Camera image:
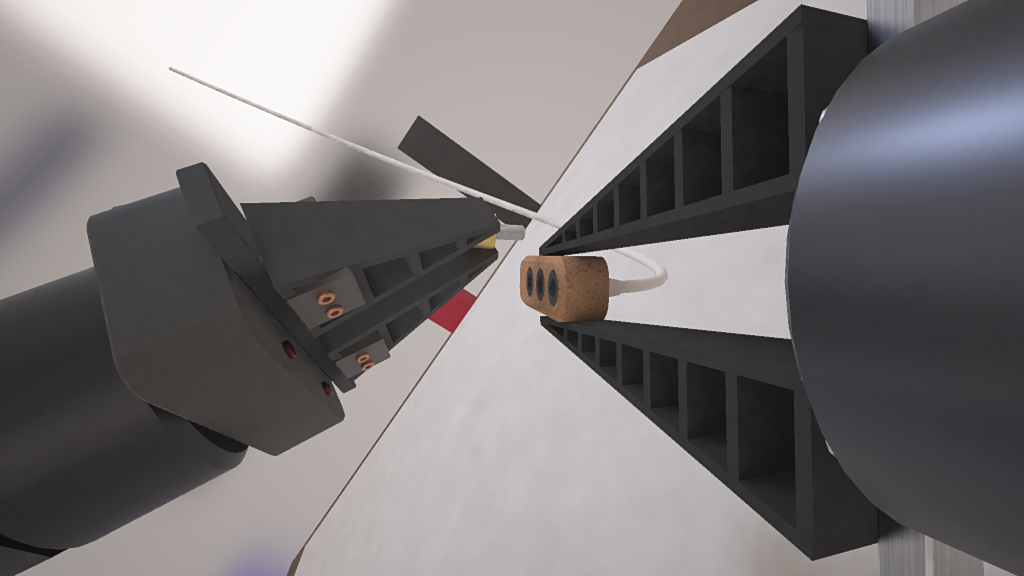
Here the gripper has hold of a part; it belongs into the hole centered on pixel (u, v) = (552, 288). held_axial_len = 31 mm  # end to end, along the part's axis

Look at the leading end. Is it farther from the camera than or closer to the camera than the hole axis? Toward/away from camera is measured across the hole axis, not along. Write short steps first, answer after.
Leading end at [524, 233], hole at [552, 288]
Gap along the axis ≈ 3.9 mm
Pushed straight in, it lands at [534, 233]
Its miss has a component of 18.6 px farther from the camera
Scale that way ≈ 0.75 px/mm
Offset = 18.6 / 0.75 = 24.8 mm
Answer: Farther
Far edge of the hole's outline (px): [550, 287]
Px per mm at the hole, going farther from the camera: 0.9
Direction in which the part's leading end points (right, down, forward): [0.98, 0.04, 0.18]
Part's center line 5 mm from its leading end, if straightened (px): [510, 233]
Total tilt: 3°
